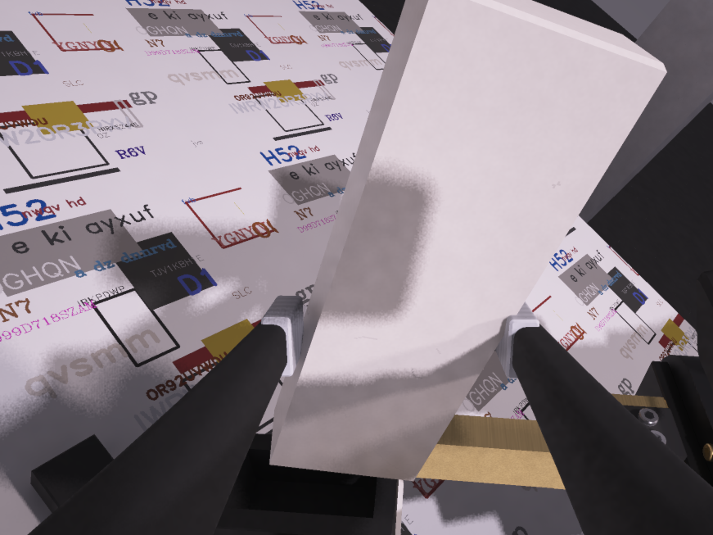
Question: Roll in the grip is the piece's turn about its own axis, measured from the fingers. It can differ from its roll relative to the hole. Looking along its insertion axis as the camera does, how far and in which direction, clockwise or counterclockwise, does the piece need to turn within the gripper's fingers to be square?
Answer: It needs to turn 6° clockwise in the fingers.
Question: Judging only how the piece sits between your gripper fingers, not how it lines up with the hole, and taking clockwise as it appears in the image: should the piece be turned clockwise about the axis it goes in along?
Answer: Yes
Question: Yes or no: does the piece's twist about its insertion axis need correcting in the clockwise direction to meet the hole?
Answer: Yes
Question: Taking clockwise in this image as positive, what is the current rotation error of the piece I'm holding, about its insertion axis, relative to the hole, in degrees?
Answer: -9°
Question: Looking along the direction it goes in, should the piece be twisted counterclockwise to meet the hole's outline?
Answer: No.
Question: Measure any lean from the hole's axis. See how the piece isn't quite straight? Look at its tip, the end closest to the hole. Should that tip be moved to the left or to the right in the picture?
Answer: Right
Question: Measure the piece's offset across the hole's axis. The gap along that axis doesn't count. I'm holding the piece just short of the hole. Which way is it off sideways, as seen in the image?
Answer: Right.
